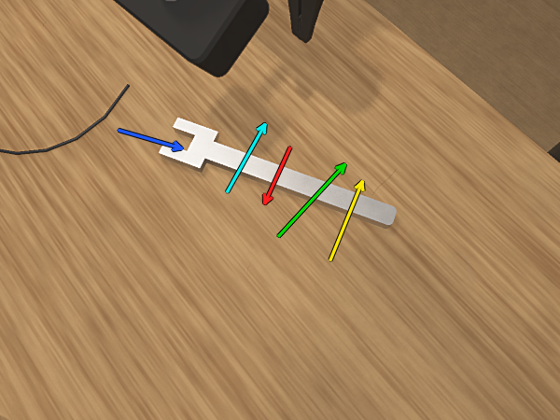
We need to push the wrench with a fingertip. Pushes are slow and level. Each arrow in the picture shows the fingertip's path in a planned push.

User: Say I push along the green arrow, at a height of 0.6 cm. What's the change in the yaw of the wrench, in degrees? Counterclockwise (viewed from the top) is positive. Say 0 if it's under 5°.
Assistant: 22
